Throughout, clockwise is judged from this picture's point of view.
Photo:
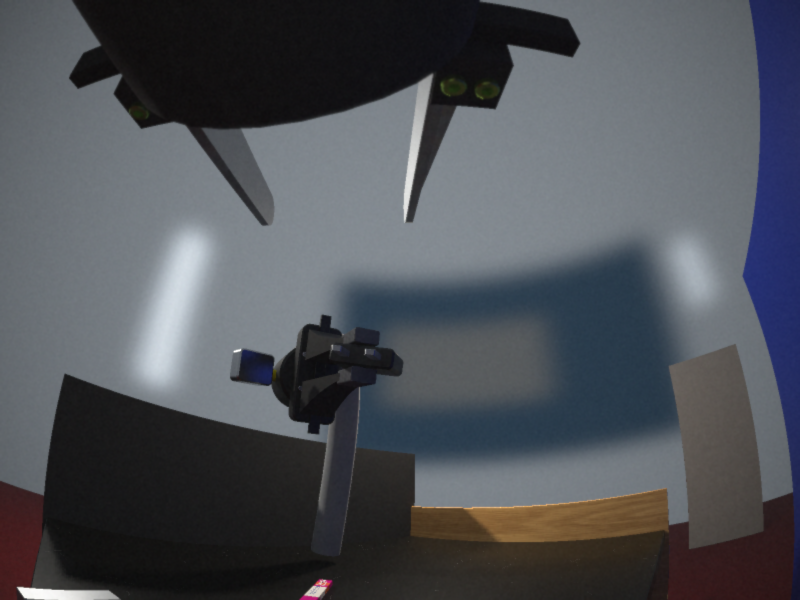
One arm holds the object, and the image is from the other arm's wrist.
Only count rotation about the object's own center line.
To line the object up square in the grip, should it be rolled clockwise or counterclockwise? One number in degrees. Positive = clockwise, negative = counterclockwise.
-4

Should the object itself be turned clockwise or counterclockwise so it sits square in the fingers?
counterclockwise
